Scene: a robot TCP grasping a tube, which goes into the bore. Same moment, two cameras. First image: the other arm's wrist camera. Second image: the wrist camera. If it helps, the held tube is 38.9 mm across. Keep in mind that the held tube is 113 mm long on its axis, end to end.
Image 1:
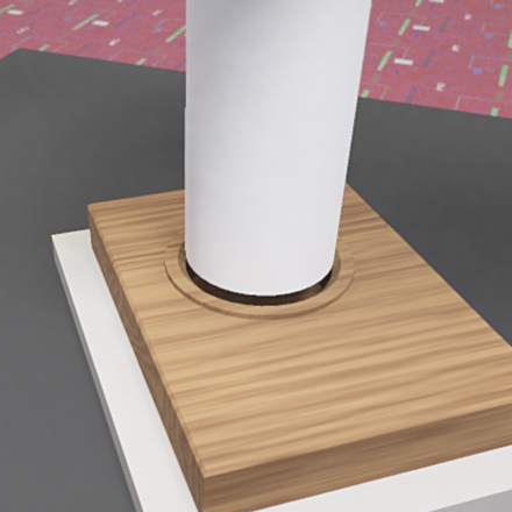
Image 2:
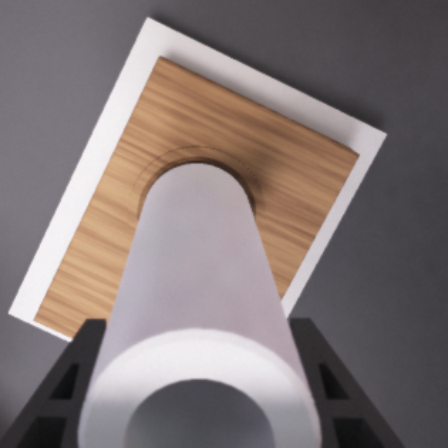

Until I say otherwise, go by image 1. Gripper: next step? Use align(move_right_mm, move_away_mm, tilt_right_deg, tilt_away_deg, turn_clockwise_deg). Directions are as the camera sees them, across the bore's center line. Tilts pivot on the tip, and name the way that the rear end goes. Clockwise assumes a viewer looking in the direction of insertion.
align(0.0, 0.0, 0, 0, 0)
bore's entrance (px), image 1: (258, 257)
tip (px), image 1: (259, 251)
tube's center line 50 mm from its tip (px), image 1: (272, 62)
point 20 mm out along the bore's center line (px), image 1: (263, 190)
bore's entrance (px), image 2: (196, 214)
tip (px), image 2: (196, 216)
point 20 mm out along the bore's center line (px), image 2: (196, 234)
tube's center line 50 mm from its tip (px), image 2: (197, 276)
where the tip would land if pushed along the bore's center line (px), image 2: (196, 214)
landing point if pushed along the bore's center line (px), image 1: (258, 257)
